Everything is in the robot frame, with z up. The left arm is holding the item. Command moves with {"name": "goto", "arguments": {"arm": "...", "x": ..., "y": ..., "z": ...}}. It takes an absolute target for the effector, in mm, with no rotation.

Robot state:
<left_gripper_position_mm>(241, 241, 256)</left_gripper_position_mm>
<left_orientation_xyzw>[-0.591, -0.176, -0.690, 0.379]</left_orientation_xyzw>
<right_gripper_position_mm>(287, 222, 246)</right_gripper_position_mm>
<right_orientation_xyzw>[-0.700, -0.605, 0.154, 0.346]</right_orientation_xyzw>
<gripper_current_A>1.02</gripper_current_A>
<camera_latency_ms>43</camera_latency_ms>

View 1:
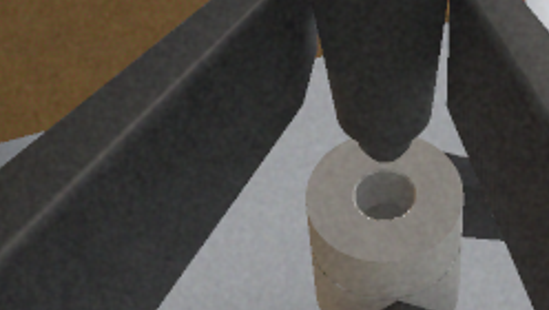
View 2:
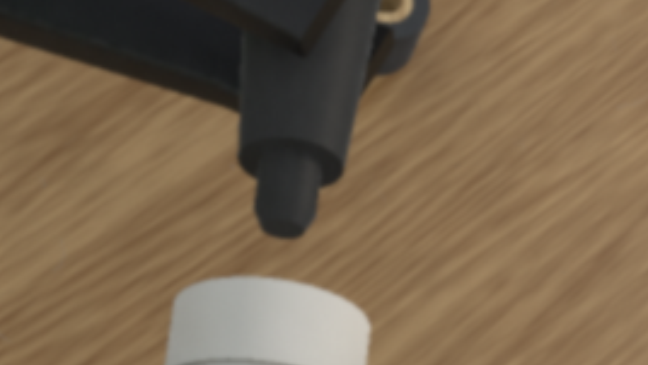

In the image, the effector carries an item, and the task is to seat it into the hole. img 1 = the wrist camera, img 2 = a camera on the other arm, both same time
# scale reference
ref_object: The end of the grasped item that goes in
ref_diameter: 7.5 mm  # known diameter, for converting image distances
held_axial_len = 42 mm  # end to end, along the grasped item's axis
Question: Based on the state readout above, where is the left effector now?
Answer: (241, 241, 256)

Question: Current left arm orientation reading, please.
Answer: [-0.591, -0.176, -0.690, 0.379]
